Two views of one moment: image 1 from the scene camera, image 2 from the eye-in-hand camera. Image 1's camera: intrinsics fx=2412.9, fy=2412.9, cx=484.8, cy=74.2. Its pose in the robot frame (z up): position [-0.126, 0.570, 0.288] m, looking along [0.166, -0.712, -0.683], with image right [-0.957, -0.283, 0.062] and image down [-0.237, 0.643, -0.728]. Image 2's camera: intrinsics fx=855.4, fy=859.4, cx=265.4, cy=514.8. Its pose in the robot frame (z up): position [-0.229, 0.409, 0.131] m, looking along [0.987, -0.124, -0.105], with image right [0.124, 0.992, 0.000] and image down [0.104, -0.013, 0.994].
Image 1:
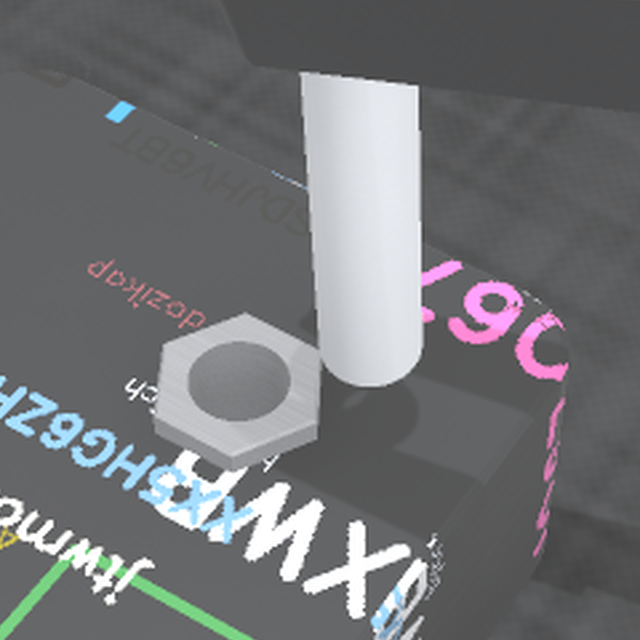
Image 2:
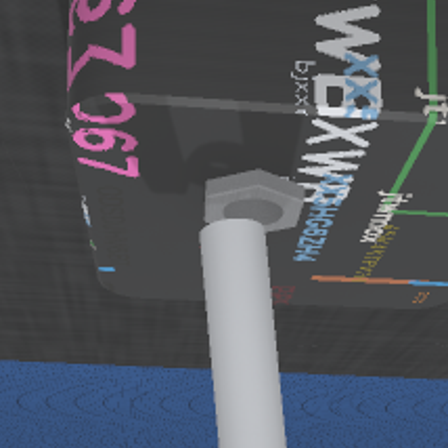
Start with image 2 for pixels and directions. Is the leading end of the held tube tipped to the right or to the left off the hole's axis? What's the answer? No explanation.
left
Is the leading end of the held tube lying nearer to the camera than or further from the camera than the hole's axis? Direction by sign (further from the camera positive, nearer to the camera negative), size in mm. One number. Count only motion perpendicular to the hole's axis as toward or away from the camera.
-16.4
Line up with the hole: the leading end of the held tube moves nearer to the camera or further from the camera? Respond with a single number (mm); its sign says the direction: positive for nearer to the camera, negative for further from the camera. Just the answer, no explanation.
-16.4
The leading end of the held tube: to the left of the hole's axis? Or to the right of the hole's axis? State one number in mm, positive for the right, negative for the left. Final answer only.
-4.3
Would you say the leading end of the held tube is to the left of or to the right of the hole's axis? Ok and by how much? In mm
4.3 mm left
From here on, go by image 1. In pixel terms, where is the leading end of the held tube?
(370, 344)
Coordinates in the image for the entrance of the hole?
(239, 380)
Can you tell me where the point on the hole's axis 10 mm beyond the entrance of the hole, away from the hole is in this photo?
(238, 329)
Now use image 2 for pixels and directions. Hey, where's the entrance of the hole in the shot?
(253, 213)
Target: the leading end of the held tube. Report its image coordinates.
(232, 233)
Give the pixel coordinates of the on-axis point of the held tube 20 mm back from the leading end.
(241, 332)
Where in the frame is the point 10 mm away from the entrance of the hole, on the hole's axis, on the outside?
(253, 257)
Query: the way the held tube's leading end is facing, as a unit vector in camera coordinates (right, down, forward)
[-0.10, -0.99, 0.09]
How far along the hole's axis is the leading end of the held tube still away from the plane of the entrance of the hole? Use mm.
11.9 mm
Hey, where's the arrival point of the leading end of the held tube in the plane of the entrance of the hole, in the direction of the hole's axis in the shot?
(232, 174)
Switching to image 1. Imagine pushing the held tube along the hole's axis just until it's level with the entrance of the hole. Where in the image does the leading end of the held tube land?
(368, 405)
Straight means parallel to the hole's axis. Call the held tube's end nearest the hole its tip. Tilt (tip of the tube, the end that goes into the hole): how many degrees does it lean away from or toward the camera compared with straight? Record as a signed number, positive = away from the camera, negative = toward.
5°
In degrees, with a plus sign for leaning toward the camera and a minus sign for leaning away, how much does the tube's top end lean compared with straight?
+5°
